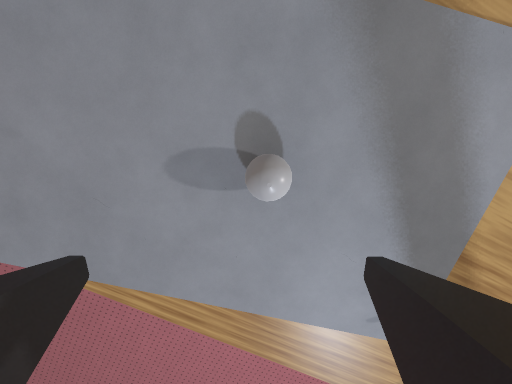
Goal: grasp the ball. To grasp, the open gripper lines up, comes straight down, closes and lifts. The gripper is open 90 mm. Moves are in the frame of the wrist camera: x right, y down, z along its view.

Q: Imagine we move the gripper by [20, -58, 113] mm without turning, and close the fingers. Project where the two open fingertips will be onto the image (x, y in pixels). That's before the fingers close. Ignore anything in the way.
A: [208, 145] and [331, 145]

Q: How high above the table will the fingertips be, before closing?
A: 20 mm

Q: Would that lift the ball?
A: No
